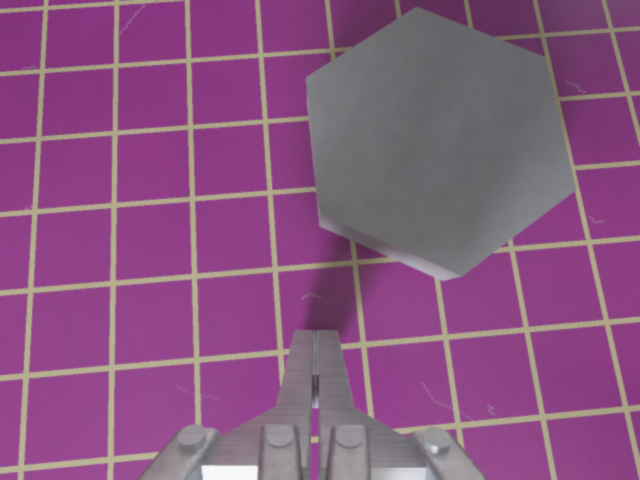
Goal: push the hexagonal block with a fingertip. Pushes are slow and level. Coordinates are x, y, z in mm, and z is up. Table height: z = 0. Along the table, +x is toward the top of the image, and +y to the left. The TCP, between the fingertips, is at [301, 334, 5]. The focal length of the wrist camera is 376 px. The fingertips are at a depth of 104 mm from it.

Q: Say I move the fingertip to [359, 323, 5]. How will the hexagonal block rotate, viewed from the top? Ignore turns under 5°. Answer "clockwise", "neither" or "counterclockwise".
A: clockwise
